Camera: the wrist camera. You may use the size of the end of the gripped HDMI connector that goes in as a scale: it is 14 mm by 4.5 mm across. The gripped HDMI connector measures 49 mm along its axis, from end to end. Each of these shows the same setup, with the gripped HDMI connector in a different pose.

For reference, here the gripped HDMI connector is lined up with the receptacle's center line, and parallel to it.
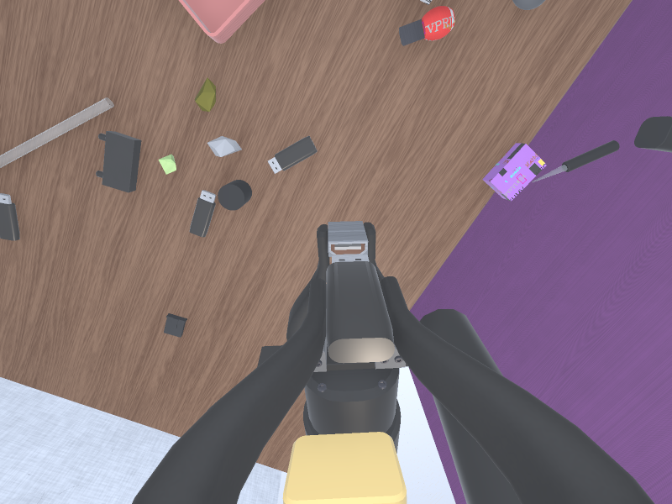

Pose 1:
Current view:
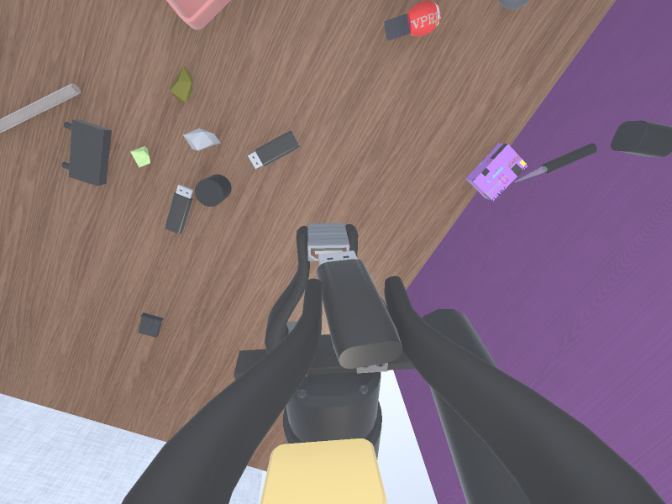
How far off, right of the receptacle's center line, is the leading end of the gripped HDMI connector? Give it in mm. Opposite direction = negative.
2.7

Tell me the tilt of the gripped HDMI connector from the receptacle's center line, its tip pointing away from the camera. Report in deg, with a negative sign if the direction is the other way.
-4

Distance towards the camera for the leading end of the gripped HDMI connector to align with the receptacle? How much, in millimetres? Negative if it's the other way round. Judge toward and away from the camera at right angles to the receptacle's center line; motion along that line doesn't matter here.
-0.1

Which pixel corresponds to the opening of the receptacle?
[328, 253]

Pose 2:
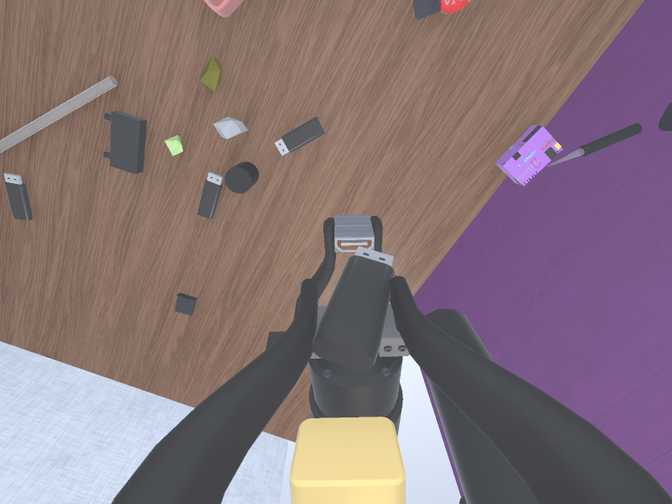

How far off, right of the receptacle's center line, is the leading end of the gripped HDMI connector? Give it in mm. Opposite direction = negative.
7.5

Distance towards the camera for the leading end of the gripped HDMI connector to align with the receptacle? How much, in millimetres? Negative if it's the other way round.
-0.5

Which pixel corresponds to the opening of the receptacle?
[354, 244]

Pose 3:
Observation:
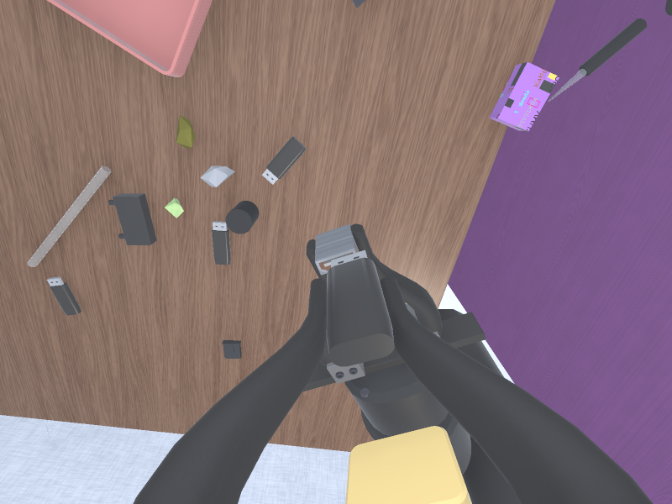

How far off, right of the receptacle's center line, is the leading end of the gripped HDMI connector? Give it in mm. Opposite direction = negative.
4.8

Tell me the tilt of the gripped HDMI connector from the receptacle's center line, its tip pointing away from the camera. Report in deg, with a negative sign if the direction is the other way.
3

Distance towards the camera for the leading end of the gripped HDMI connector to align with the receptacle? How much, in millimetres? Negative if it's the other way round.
-1.0

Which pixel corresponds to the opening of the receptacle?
[337, 262]

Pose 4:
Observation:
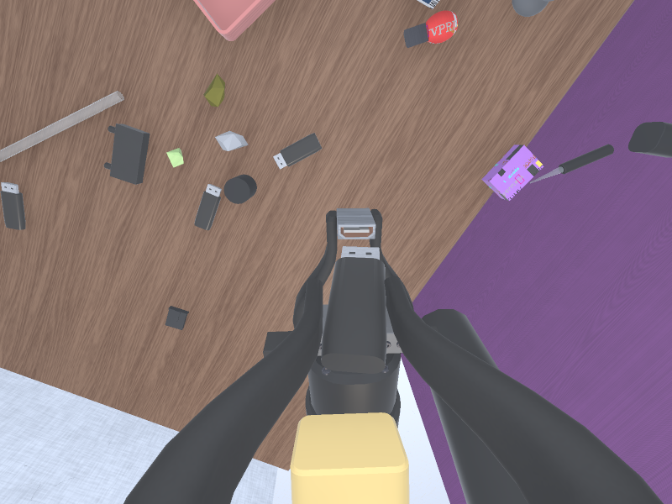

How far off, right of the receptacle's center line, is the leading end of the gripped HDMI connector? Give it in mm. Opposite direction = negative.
0.0

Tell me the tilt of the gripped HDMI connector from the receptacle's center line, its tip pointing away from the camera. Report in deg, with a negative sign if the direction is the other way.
-10

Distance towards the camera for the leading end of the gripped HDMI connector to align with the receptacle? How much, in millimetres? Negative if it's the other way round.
0.0

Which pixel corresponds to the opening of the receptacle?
[356, 232]

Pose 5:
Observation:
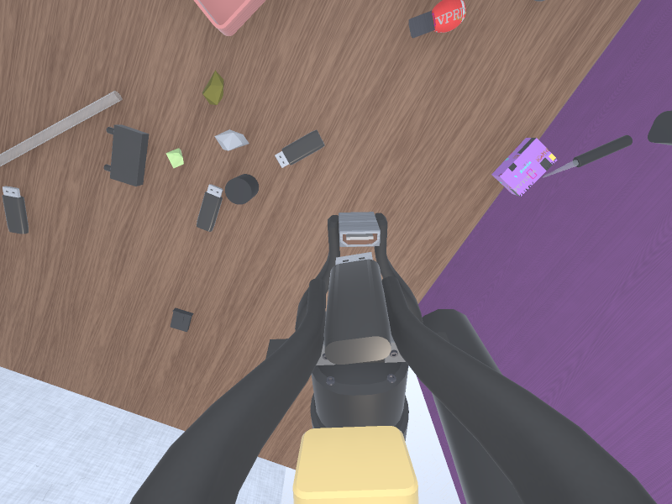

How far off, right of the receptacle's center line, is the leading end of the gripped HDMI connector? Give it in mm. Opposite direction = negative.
-3.4

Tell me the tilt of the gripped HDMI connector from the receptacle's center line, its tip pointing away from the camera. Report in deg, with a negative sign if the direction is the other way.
0

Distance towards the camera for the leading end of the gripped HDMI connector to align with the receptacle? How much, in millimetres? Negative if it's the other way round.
3.8

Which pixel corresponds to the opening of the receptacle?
[359, 239]

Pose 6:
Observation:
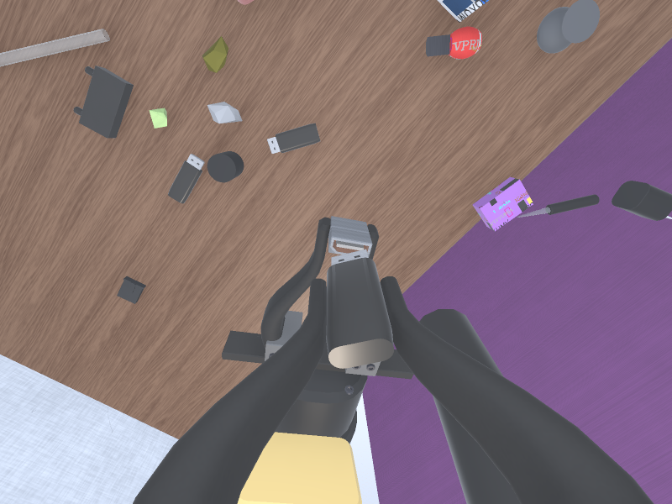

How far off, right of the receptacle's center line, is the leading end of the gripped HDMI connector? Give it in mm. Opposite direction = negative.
-0.7

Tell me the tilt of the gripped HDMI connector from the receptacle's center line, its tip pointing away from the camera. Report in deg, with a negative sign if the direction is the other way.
-1

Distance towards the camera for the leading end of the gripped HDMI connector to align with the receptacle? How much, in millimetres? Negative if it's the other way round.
1.8

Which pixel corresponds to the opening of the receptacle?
[350, 248]
